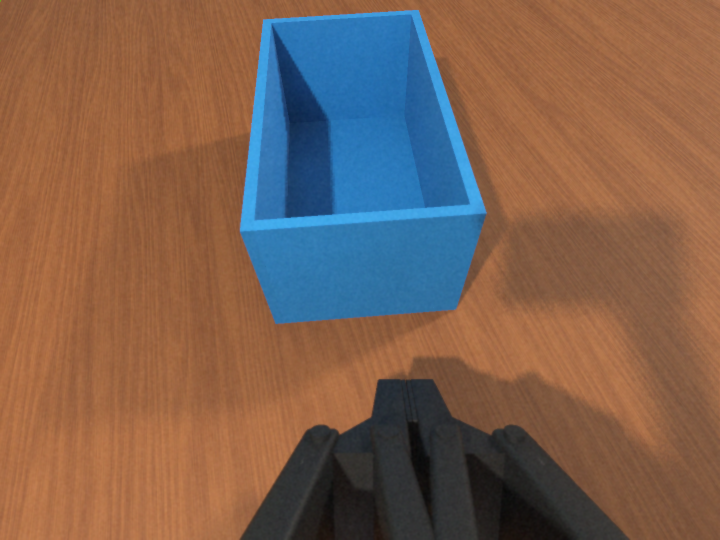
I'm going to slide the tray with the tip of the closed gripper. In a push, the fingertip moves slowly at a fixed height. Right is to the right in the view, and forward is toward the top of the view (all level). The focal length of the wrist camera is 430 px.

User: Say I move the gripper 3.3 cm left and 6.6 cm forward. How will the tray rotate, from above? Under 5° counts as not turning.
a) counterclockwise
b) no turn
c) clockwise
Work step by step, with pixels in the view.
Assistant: The push goes from (405, 415) to (308, 243).
In the view, it goes mostly up.
The center of mass is at (353, 164).
The push's line passes left of the center of mass.
Pushing up, left of the center of mass, turns it clockwise.
Answer: c
